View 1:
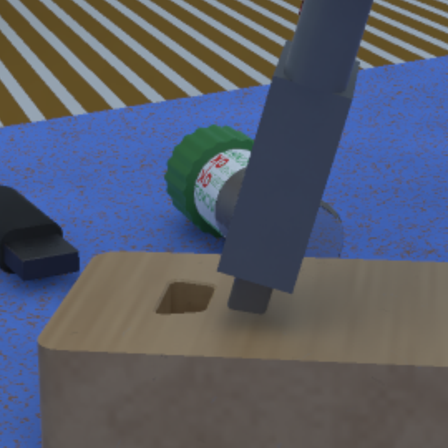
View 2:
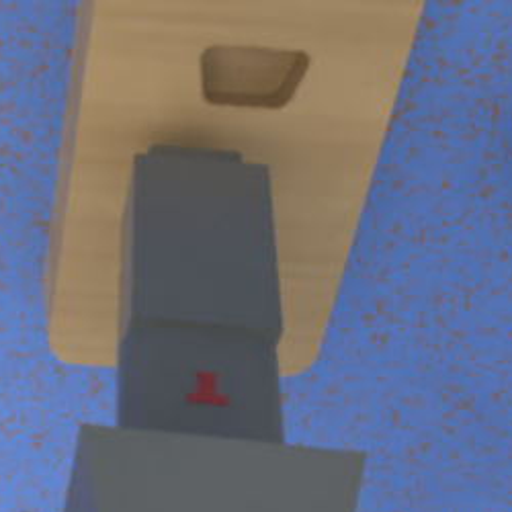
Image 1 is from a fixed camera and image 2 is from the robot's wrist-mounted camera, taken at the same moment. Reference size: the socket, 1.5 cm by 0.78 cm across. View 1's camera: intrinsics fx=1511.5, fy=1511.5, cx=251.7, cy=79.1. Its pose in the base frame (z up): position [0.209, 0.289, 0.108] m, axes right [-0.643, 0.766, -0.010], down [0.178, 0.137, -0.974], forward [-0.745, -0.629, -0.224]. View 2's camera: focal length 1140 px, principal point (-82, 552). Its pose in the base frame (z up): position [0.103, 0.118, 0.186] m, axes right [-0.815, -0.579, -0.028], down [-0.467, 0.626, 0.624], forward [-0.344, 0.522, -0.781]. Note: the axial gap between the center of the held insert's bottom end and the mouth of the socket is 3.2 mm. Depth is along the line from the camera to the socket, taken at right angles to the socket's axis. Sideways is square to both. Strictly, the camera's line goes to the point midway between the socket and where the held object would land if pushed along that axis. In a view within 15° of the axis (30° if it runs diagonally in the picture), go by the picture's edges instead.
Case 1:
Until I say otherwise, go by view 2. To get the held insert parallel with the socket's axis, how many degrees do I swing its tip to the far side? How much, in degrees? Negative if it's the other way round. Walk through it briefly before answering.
Tip at (191, 165)
50 mm back along its center line: (198, 425)
If it were straight, that would be at (264, 329)
The difference has a component of 63.0 px to the far side
At about 7.45 px/mm, that's 63.0 / 7.45 = 8.5 mm
Its tail end leans asin(8.5 / 50) = 10° that way, so its tip points to the near side
Answer: 10
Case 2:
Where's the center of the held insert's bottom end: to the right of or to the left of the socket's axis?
Left
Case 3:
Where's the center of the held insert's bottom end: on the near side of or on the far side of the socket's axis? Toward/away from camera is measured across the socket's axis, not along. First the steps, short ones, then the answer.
View 2: tip at (191, 165), socket at (252, 79)
View 1: tip at (250, 295), socket at (186, 296)
Let g be the gap along the axis, d the offset away from view 2's camera, and s the offset to the right in view 2
s ≈ -12.3 mm
In view 2 it looks 4.4 mm out along the axis: 0.36 g + 0.93 d + 0.09 s = 4.4
In view 1 it looks -0.1 mm out along the axis: 0.93 g + 0.17 d + 0.32 s = -0.1
Solving: g = 3.3 mm, d = 4.7 mm
Answer: Far side
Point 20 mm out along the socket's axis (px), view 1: (183, 177)
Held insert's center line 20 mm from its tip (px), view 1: (284, 181)
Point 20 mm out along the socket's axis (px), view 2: (283, 126)
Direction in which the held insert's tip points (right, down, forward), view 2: [0.12, -0.81, 0.57]
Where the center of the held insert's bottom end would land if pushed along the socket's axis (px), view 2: (188, 157)
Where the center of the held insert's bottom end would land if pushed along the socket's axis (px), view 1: (250, 314)
